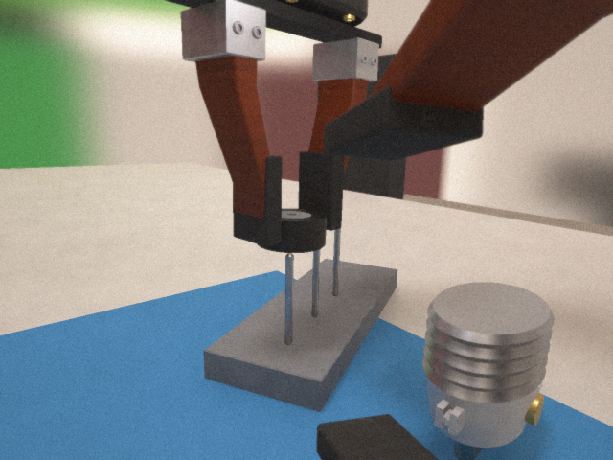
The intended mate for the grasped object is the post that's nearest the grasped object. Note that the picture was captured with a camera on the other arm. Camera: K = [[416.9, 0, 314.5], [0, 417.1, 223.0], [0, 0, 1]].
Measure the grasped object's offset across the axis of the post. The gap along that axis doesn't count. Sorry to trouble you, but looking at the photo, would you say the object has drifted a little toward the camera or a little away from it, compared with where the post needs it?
toward
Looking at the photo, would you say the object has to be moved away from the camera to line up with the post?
Yes
